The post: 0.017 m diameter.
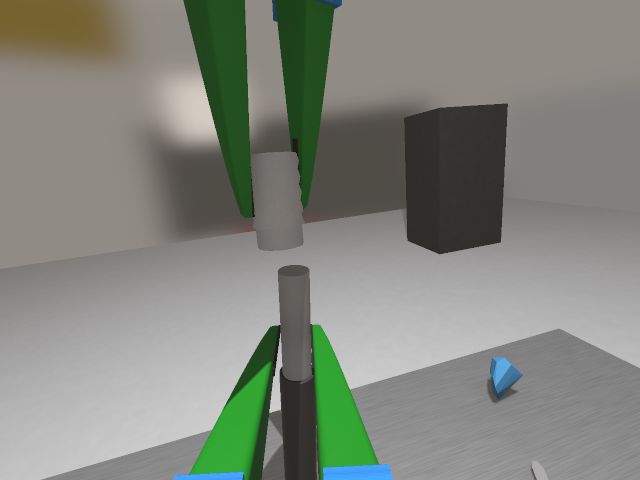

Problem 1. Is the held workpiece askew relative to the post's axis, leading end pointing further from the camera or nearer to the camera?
Nearer
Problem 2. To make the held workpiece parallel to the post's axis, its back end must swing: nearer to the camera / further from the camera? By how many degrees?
Nearer, 5.0°
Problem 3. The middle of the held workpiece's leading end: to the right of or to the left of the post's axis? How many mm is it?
Left, 6.2 mm
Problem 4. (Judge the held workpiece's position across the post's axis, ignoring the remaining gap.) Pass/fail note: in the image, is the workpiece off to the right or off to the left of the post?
Off to the left
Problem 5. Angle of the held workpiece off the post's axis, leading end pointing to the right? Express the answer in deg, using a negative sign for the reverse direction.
3.5
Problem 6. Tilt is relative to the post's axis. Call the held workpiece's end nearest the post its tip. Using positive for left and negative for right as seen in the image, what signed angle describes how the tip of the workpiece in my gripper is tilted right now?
-3.5°
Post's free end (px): (293, 270)
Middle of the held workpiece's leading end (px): (281, 245)
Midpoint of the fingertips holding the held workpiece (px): (276, 212)
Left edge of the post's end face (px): (277, 271)
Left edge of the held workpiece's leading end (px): (258, 247)
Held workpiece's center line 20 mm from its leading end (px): (277, 207)
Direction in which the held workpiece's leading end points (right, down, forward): [0.08, 0.98, 0.19]
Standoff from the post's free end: 13.7 mm
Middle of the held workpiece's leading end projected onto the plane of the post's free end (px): (282, 269)
